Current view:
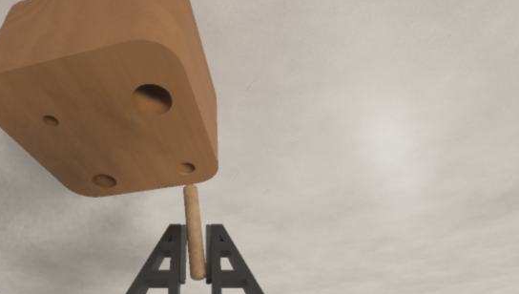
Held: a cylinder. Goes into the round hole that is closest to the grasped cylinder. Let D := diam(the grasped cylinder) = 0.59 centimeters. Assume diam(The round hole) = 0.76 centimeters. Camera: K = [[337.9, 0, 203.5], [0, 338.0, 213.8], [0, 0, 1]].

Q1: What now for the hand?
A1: Tilt the cylinder's tail end 6 degrees to the left and 2 degrees nearer to the camera, pivoting on its tip. Shift the cylinder 1.8 mm to the left. Then slide it straight in.

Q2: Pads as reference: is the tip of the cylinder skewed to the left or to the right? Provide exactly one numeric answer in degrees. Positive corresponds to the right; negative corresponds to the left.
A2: -6
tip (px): [190, 186]
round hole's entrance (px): [186, 168]
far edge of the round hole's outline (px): [185, 174]
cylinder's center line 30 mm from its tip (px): [196, 257]
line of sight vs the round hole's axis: 53 degrees

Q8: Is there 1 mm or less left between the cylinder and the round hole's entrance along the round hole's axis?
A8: no
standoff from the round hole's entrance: 8.6 mm
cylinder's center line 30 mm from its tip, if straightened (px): [188, 256]
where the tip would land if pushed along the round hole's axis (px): [190, 169]
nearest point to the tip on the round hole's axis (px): [185, 186]
